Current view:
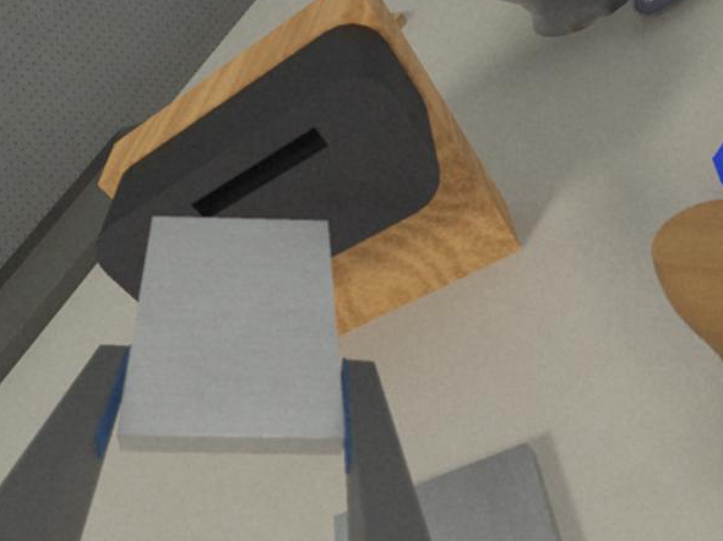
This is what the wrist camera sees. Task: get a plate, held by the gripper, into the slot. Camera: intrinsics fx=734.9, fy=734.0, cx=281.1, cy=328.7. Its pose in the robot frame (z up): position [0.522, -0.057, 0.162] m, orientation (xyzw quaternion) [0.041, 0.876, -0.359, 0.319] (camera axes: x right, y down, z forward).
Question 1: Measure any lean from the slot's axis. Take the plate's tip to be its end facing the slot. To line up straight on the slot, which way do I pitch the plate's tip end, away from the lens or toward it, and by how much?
Away from the lens, 4°
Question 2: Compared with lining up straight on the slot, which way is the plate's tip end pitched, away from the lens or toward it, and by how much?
Toward the lens, 4°
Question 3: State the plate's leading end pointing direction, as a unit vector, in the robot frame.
[0.14, -0.99, 0.09]
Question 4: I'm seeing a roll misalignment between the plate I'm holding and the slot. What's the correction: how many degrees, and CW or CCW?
39° CCW
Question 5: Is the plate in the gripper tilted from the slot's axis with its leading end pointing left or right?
Left
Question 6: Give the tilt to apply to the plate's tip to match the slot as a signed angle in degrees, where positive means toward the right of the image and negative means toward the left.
+4°
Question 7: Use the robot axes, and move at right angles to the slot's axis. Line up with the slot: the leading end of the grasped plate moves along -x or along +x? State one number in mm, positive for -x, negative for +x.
0.3
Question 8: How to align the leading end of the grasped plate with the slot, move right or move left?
Right
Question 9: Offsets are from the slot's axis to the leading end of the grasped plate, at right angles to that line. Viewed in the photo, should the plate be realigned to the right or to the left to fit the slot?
Right
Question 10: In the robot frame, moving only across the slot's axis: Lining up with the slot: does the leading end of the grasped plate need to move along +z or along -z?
-z
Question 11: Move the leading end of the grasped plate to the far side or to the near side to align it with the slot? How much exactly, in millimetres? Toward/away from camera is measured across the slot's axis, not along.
Far side, 1.9 mm
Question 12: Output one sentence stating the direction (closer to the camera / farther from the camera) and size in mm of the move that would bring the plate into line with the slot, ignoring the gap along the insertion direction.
Move it 1.9 mm farther from the camera.
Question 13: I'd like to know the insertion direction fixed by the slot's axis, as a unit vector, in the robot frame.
[0.14, -0.99, 0.00]
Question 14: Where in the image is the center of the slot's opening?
[257, 176]
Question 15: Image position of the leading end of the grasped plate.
[240, 228]
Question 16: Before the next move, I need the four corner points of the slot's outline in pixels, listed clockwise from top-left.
[190, 204], [314, 126], [329, 145], [205, 220]
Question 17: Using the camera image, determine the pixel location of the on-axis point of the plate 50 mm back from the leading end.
[233, 402]
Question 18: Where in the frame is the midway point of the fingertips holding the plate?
[237, 360]
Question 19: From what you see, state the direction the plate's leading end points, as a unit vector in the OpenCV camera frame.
[-0.01, -0.74, 0.67]
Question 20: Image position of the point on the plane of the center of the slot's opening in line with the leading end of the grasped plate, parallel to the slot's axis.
[249, 168]
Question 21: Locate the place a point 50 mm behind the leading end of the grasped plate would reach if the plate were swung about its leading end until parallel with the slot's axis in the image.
[217, 389]
